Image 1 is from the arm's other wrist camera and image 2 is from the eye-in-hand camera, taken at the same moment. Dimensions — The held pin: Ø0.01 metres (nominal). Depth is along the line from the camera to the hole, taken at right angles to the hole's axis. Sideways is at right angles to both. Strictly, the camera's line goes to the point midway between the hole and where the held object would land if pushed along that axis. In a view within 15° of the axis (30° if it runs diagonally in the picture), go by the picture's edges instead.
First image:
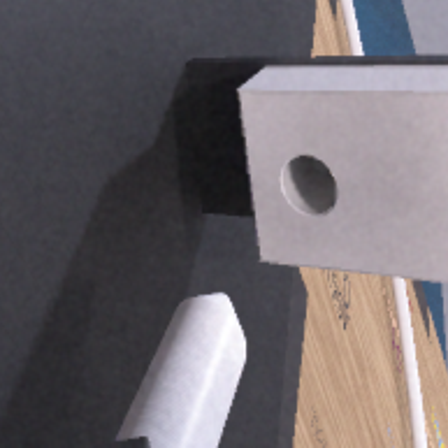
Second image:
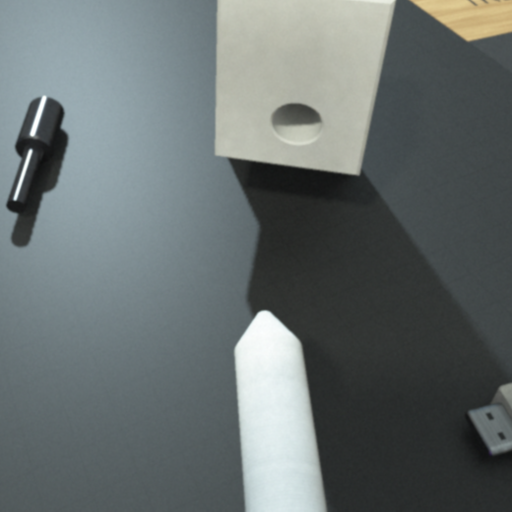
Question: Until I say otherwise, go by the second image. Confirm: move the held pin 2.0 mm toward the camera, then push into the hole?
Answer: Not yet. Swing the held pin's rear end 13° left, pivoting on its tip. Then make that move, and guide it straight in.
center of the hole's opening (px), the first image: (308, 185)
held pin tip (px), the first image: (222, 301)
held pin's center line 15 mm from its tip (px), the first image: (184, 397)
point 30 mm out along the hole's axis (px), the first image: (266, 256)
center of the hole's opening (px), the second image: (296, 124)
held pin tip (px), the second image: (264, 315)
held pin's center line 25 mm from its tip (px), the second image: (283, 485)
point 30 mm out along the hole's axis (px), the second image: (279, 235)
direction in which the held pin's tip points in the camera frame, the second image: [-0.03, -0.66, 0.75]
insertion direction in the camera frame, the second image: [0.19, -0.63, 0.75]
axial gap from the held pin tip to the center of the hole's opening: 44.8 mm
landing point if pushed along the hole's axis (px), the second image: (293, 131)
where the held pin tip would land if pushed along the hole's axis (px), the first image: (298, 182)
